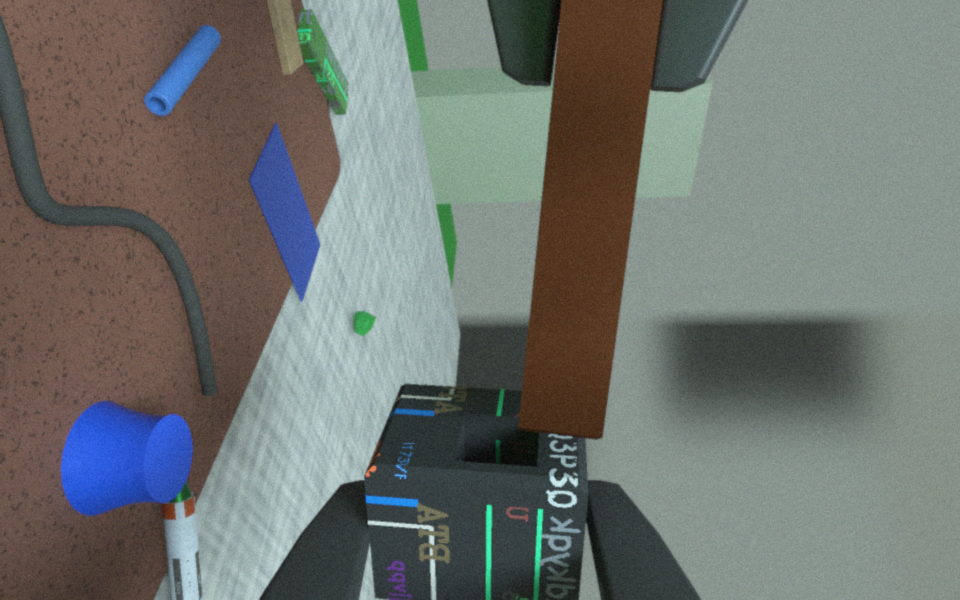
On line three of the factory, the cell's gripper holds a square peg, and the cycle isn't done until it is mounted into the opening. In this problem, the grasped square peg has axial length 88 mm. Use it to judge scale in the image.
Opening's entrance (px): (498, 438)
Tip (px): (559, 420)
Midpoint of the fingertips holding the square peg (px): (598, 86)
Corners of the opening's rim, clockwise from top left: (464, 413), (539, 418), (537, 467), (453, 461)
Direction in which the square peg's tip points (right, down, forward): [-0.08, 0.96, 0.25]
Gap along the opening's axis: 0.0060 m
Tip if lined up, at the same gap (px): (499, 413)
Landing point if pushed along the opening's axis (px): (558, 445)
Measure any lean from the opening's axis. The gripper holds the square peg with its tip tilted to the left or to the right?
The tip is tilted to the left.
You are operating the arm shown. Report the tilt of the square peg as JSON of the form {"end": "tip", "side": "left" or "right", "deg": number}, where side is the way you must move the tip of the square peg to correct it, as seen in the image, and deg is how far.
{"end": "tip", "side": "right", "deg": 3}
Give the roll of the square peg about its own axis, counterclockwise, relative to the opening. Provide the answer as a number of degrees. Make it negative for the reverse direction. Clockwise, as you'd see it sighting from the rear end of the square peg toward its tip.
-1
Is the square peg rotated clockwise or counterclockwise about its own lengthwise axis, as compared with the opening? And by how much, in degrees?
Clockwise, 1 degree
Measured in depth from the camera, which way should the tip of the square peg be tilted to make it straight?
Away from the camera
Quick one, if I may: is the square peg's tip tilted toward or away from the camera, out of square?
Toward
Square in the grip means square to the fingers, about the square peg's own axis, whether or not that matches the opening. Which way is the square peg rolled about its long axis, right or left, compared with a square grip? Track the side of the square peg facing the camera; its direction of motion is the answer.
Right
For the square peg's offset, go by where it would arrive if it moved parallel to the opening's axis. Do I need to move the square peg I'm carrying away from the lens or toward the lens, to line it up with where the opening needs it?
I need to move it away from the lens.
